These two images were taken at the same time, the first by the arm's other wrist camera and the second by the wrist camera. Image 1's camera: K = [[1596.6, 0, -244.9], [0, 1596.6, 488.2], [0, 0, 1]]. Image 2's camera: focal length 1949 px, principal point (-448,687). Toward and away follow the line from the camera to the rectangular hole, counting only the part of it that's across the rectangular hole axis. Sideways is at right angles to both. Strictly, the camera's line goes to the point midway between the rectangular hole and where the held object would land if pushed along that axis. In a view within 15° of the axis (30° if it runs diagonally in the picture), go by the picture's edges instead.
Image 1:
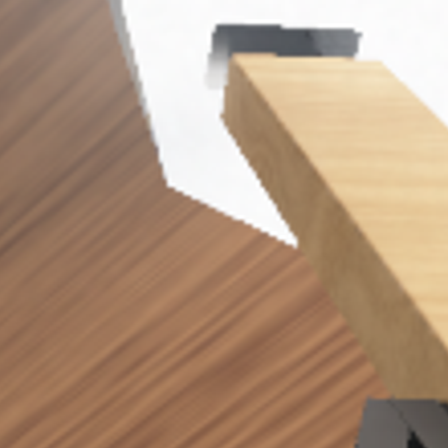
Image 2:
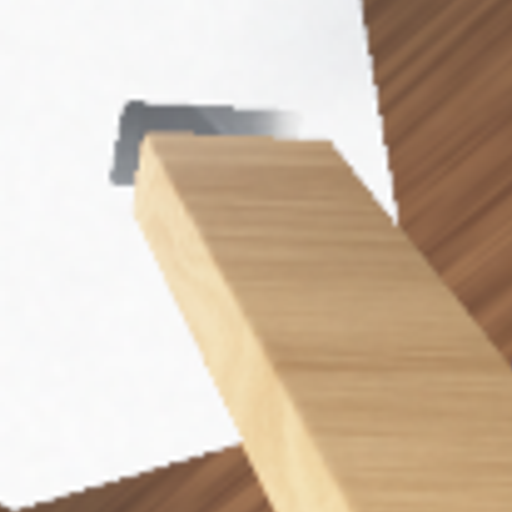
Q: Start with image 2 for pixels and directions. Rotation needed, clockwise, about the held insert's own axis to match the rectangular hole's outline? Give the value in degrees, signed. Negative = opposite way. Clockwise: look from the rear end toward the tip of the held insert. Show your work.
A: Across its tip, its midline runs from (137,174) to (324,180)
Matched to the rectangular hole, that would run from (137,172) to (324,183)
So it's rolled about 2° counterclockwise
Answer: 2

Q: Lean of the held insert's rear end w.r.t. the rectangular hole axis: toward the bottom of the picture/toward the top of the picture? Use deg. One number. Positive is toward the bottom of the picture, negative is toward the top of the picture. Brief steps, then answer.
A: Tip at (230,177)
50 mm back along its center line: (370,400)
If it were straight, that would be at (387,347)
The difference has a component of 54.4 px toward the bottom of the picture
At about 13.22 px/mm, that's 54.4 / 13.22 = 4.1 mm
Its rear end leans asin(4.1 / 50) = 5° that way, so its tip points toward the top of the picture
Answer: 5
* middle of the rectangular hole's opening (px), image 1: (281,59)
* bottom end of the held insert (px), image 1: (300,91)
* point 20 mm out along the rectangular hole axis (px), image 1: (315,119)
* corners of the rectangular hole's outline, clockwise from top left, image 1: (214,21), (363,30), (347,96), (201,88)
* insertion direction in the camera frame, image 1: [0.08, -0.56, 0.82]
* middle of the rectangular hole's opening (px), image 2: (205,148)
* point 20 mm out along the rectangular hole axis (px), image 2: (252,199)
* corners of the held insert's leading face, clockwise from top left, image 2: (144,132), (334,138), (315,222), (130,215)
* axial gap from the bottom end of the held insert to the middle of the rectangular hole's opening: 11.4 mm
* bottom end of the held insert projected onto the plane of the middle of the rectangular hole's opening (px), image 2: (204,149)
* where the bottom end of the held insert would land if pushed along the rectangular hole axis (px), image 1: (281,58)
